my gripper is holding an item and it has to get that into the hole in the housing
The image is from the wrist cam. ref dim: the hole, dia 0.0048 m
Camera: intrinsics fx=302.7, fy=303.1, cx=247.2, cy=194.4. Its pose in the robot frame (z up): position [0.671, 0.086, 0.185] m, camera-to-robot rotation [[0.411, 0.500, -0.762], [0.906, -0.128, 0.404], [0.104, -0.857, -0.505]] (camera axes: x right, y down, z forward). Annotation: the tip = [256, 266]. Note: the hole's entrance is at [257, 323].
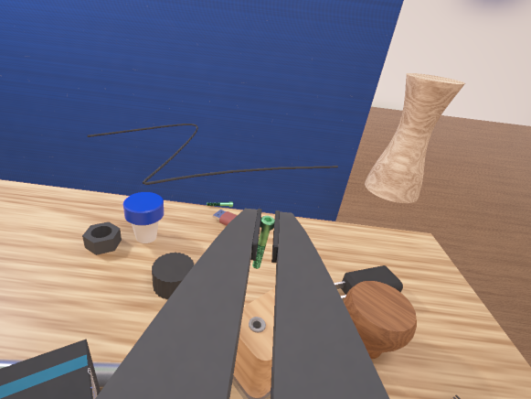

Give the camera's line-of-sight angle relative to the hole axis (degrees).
37 degrees
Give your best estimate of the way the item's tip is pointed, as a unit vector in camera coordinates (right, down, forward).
[-0.17, 0.82, 0.54]
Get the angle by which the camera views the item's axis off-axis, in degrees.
45 degrees
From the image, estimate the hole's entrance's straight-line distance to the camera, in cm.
17.9 cm
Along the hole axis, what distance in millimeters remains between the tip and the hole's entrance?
41 mm
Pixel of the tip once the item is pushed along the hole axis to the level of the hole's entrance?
[247, 321]
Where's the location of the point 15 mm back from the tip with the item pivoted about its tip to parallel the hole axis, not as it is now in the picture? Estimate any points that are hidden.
[260, 241]
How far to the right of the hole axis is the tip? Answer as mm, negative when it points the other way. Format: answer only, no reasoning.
-6
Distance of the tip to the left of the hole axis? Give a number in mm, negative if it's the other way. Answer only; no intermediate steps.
6
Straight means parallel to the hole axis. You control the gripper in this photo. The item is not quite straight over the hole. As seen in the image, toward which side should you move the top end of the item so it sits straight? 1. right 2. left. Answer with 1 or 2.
2
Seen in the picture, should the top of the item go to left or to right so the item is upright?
left
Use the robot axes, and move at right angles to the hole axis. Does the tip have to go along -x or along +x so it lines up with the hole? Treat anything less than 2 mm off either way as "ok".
+x
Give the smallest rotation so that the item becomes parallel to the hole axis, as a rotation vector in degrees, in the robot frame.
[2, -4, 0]
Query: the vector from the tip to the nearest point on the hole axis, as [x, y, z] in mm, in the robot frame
[2.9, 4.8, 0.0]
